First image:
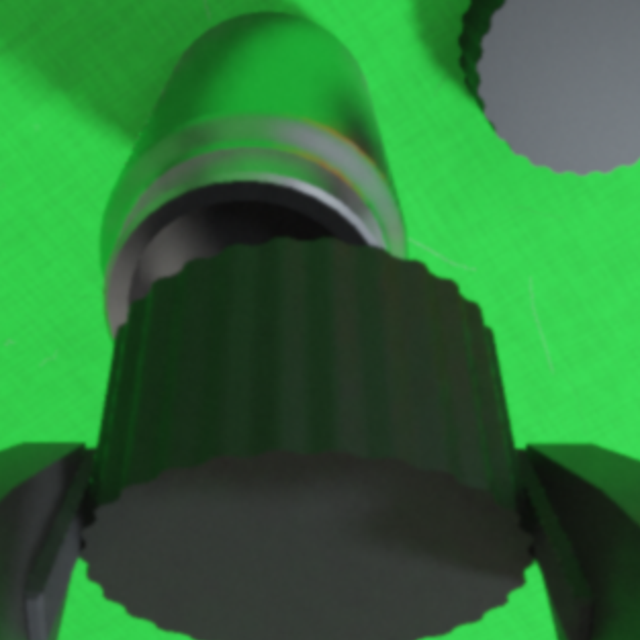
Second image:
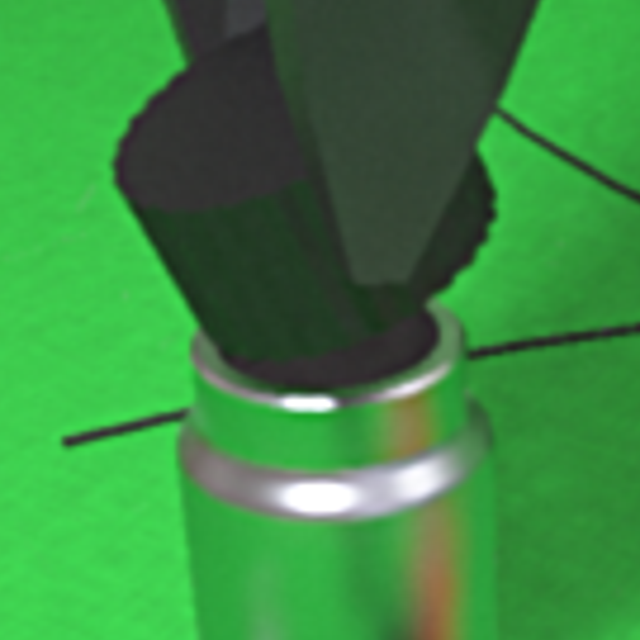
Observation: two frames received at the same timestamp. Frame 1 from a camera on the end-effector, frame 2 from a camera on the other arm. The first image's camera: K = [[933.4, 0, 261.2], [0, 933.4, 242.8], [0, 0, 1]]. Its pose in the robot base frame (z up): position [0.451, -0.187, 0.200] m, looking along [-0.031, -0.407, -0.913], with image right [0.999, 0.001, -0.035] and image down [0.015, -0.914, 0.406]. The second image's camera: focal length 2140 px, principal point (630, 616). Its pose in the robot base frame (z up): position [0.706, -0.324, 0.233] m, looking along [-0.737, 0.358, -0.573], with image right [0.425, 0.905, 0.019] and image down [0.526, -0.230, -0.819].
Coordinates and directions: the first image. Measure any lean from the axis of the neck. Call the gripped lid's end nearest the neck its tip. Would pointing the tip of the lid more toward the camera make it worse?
Yes
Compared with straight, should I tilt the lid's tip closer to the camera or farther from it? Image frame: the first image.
Farther from the camera.
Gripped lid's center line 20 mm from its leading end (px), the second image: (282, 129)
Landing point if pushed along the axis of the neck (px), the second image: (352, 356)
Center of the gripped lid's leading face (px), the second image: (345, 251)
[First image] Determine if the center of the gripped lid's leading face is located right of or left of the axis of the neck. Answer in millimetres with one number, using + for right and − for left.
7.2
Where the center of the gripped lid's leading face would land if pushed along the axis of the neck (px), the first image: (302, 306)
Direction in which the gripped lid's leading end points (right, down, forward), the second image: [0.32, 0.67, 0.67]
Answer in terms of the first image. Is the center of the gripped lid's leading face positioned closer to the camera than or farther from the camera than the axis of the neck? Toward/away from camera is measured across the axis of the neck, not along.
Closer
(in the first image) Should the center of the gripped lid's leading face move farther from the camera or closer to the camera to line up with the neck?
Farther
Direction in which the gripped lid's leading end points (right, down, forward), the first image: [0.02, -0.72, 0.70]
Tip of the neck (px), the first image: (247, 312)
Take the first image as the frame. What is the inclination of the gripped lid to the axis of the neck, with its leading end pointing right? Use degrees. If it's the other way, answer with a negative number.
-1
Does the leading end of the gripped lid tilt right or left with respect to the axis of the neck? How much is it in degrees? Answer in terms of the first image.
Left, 1°
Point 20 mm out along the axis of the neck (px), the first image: (239, 396)
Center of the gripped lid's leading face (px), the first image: (303, 370)
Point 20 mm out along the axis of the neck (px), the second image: (319, 203)
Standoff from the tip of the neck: 15.8 mm
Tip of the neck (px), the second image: (328, 335)
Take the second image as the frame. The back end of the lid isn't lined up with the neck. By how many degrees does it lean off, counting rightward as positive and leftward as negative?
-21°
